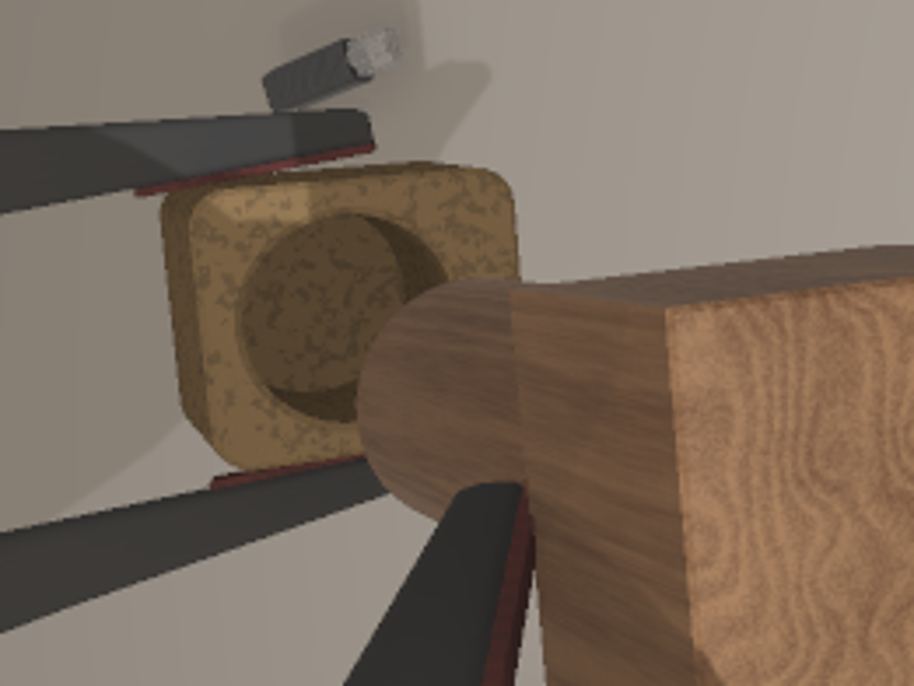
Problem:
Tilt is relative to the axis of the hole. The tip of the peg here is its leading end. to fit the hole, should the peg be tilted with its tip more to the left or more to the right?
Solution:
right

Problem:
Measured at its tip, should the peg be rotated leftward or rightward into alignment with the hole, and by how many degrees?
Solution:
Rightward, 3°

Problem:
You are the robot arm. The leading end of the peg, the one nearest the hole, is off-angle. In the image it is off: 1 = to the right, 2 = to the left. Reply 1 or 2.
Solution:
2

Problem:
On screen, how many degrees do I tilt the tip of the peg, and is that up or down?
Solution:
3°, up

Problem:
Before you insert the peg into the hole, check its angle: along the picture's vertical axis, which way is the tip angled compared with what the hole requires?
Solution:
Down

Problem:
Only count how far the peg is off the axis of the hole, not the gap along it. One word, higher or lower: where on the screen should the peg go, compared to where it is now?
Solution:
higher
